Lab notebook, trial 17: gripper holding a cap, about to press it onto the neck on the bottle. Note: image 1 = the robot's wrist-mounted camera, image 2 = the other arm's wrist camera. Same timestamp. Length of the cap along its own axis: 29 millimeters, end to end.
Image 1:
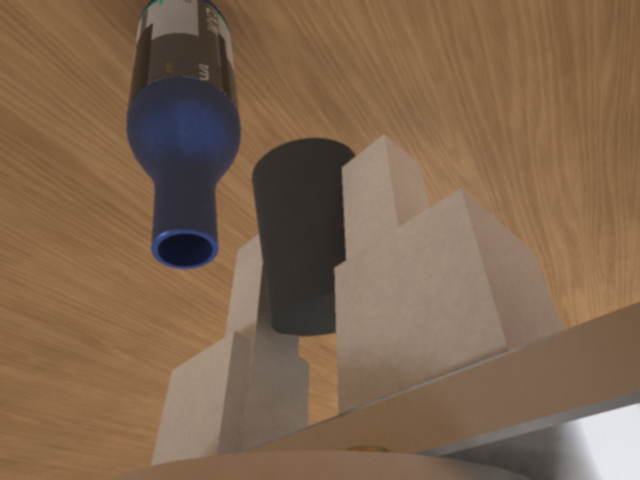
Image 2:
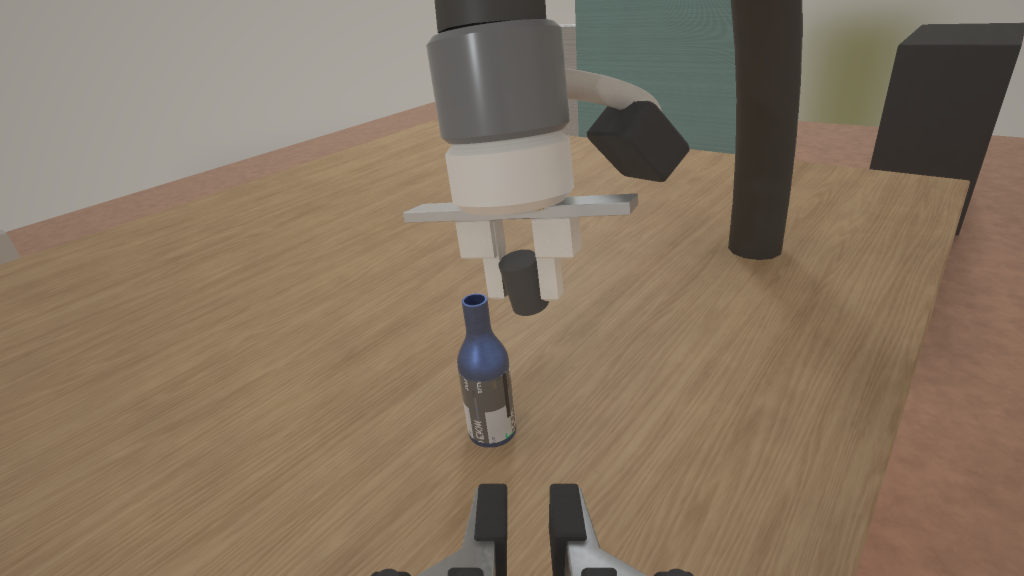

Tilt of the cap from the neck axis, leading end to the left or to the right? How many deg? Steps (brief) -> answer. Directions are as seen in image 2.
Leading end at (530, 304)
20 mm back along its center line: (521, 274)
If it were straight, that would be at (528, 272)
The difference has a component of 6.9 px to the left
At about 1.9 px/mm, that's 6.9 / 1.9 = 3.6 mm
Its back end leans asin(3.6 / 20) = 10° that way, so its leading end points to the right
Answer: right, 10°
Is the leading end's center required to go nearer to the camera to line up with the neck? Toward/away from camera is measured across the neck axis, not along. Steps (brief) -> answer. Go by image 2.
Image 2: leading end at (530, 304), neck at (474, 299)
Image 1: leading end at (305, 172), neck at (185, 250)
Let g be the gap along the axis, d the offset away from image 2's camera, and s the offset to the right in image 2
s ≈ 31.1 mm
In image 2 it looks -6.7 mm out along the axis: 0.86 g + 0.5 d - 0.03 s = -6.7
In image 1 it looks 22.1 mm across the axis (right is positive): -1.0 d + 0.1 s = 22.1
Solving: g = 4.3 mm, d = -19.0 mm
Answer: no
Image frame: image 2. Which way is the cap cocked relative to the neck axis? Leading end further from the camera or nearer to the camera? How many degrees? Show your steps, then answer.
If it were straight, the cap would be seen about 59° from end-on
It's seen about 55° from end-on
Its back end leans 59 - 55 = 4° nearer to the camera, so its leading end points further from the camera
Answer: further, 4°
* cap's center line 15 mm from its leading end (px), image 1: (318, 240)
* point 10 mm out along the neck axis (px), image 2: (472, 284)
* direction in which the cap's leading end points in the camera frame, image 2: [0.26, 0.80, 0.54]
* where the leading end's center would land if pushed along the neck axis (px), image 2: (531, 311)
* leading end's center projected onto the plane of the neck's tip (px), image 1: (301, 157)
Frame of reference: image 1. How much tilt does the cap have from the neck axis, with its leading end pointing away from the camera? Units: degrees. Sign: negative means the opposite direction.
-11
